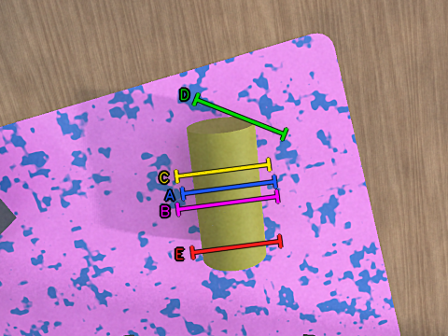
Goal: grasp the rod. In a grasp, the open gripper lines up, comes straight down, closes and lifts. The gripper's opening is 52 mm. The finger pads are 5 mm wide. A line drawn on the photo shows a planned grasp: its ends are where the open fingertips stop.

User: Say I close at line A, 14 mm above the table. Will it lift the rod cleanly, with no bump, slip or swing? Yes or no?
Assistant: Yes
